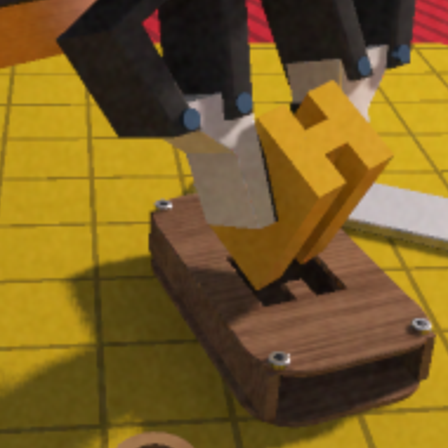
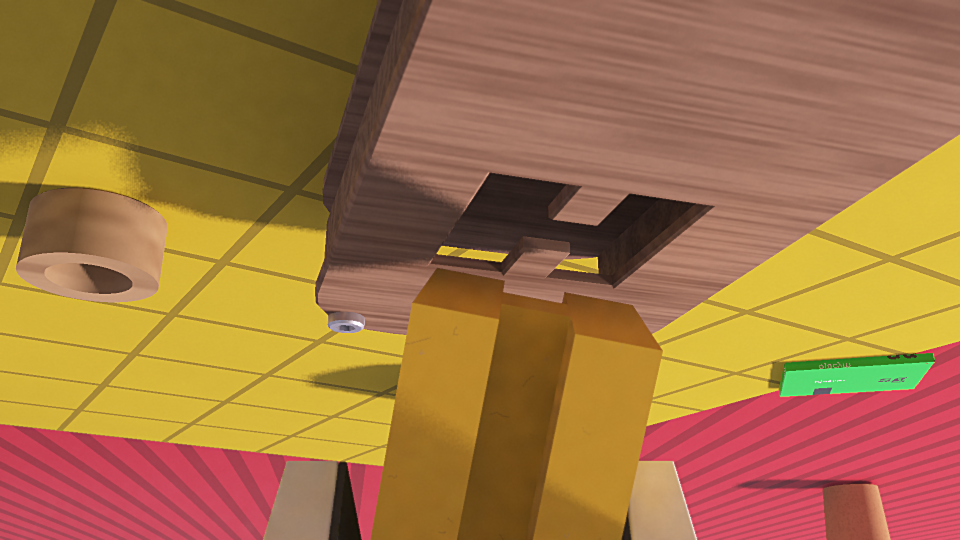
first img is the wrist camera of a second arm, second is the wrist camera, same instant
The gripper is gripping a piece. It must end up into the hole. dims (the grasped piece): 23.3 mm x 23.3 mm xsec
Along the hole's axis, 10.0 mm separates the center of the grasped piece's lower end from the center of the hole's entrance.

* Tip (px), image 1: [264, 236]
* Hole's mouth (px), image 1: [285, 272]
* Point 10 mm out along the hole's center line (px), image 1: [288, 241]
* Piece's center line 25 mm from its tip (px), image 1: [292, 191]
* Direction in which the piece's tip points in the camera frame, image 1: [-0.23, 0.51, 0.83]
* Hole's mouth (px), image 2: [559, 238]
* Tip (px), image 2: [535, 303]
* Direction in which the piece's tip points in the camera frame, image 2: [0.18, -0.97, -0.15]
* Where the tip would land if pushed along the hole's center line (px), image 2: [533, 217]
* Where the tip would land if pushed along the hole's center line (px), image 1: [262, 267]

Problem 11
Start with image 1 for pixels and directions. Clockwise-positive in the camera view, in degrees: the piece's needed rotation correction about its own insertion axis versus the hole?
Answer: 17°

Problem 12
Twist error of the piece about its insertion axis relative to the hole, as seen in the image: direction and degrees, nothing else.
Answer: counterclockwise 17°

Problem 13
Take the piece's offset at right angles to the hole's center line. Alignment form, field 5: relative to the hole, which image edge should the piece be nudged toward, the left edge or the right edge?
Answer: Right edge

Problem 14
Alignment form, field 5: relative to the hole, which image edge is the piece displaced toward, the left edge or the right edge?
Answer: Left edge

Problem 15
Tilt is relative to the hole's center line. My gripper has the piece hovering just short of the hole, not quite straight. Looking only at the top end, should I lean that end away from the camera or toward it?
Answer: Away from the camera.

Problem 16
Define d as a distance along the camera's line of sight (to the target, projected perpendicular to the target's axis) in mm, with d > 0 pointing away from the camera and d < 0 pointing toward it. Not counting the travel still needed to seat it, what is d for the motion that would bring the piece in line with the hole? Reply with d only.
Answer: -1

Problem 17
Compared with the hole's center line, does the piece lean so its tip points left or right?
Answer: Left

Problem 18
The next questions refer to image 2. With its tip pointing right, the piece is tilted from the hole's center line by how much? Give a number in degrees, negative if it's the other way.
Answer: +13
